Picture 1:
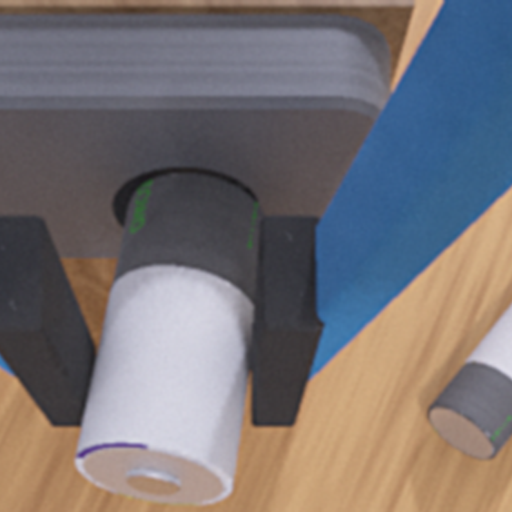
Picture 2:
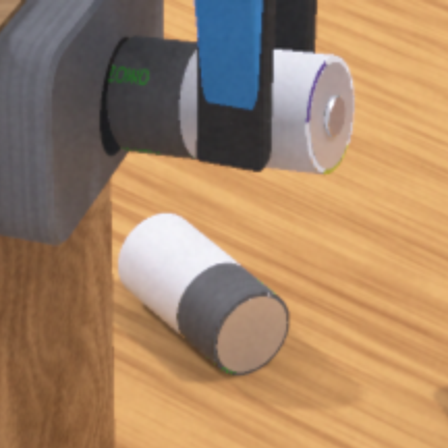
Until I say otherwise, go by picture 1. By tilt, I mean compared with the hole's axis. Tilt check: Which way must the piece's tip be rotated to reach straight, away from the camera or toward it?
The tip must be rotated 8° toward the camera.
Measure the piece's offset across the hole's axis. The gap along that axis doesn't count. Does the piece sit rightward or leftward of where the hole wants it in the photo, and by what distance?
Rightward, 2.4 mm
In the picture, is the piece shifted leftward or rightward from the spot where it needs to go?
It's shifted rightward.
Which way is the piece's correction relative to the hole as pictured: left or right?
Left
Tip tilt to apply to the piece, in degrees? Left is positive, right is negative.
+8°
